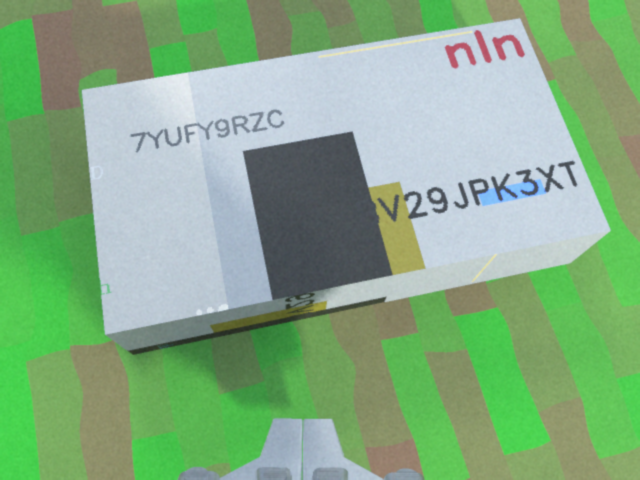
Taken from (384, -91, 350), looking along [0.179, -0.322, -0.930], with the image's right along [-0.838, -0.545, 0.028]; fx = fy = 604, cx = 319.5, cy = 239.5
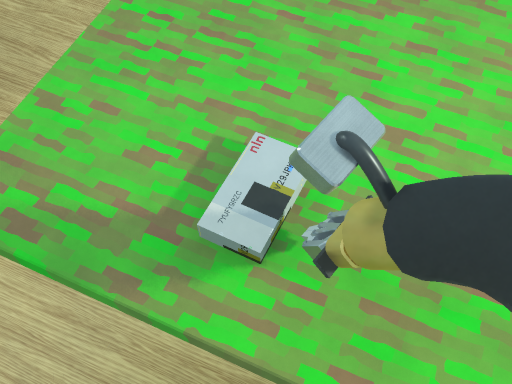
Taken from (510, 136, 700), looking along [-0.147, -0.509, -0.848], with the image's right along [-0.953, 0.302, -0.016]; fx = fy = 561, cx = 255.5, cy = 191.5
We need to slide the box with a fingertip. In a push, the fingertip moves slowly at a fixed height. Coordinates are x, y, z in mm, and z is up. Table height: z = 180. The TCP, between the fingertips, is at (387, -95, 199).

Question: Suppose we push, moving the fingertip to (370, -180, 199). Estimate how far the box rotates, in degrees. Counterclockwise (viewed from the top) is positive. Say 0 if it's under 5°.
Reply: 14
